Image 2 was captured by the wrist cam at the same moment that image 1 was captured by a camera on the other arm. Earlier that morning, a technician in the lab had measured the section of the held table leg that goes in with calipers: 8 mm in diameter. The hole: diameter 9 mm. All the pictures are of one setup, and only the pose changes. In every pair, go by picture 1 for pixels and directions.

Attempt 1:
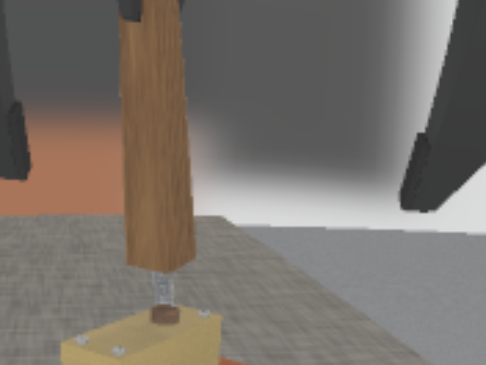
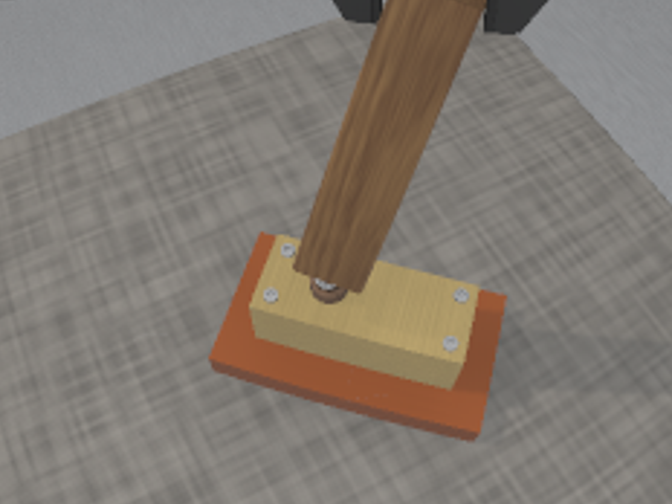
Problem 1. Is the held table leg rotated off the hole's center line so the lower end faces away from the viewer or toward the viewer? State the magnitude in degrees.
8° away
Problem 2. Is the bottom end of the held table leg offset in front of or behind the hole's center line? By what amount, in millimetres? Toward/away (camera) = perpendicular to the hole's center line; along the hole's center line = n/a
1.2 mm behind
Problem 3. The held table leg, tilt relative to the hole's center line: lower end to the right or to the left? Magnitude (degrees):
5° right
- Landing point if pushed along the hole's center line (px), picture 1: [163, 307]

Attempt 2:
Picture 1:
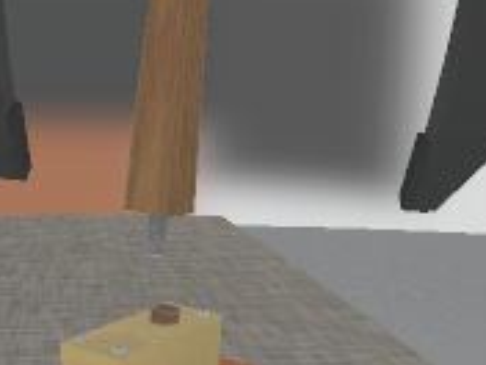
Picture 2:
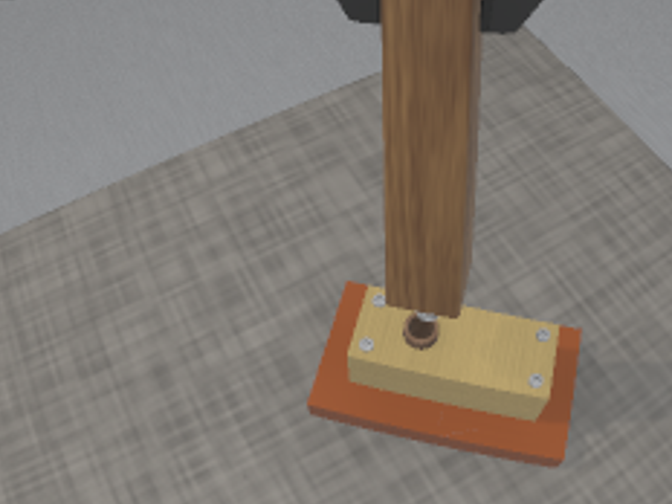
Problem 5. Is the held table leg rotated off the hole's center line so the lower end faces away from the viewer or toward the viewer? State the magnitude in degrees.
1° toward
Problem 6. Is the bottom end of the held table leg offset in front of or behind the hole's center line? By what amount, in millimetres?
0.7 mm behind
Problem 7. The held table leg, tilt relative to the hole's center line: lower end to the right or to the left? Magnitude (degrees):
3° left
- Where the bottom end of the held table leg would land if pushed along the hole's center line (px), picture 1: [153, 307]
